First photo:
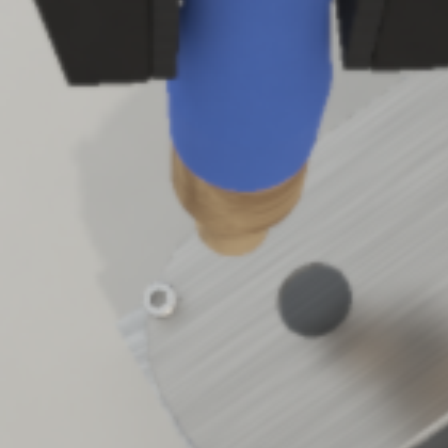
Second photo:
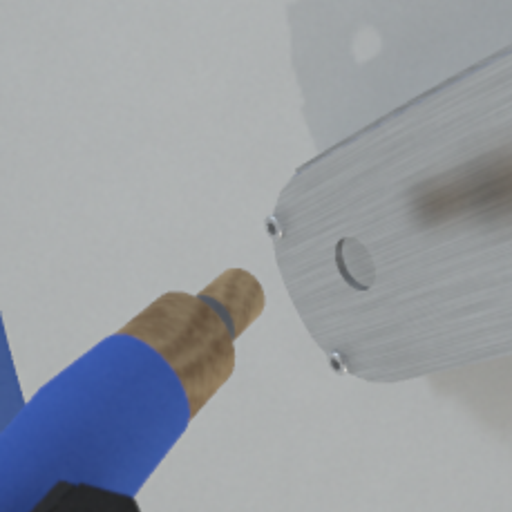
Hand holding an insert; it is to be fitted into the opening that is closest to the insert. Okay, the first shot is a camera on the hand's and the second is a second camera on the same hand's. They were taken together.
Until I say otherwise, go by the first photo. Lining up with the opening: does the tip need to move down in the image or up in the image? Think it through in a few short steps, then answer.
Tip at (232, 223), opening at (314, 299)
Gap along the axis ≈ 18.5 mm
Pushed straight in, it lands at (288, 282)
Its miss has a component of 20.9 px up in the image
Scale that way ≈ 9.03 px/mm
Offset = 20.9 / 9.03 = 2.3 mm
So: Down
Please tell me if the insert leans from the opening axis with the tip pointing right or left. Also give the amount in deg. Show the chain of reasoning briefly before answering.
Tip at (232, 223)
30 mm back along its center line: (246, 90)
If it were straight, that would be at (117, 104)
The difference has a component of 122.8 px right
At about 11.35 px/mm, that's 122.8 / 11.35 = 10.8 mm
Its tail end leans asin(10.8 / 30) = 21° that way, so its tip points left
So: Left, 21°
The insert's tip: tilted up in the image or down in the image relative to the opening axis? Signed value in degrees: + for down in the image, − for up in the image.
0
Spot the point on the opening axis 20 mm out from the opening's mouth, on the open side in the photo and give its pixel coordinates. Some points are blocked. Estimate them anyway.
(254, 237)
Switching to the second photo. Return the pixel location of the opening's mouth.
(354, 263)
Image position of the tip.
(242, 292)
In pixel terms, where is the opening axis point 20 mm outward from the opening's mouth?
(249, 319)
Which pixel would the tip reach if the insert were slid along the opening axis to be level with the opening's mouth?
(340, 244)
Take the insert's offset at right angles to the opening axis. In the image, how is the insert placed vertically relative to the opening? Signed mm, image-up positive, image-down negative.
+3.4 mm
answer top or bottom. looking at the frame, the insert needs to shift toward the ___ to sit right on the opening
bottom
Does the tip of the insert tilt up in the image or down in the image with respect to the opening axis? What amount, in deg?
Up, 10°
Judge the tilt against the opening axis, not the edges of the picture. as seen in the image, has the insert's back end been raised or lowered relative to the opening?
it's been lowered.
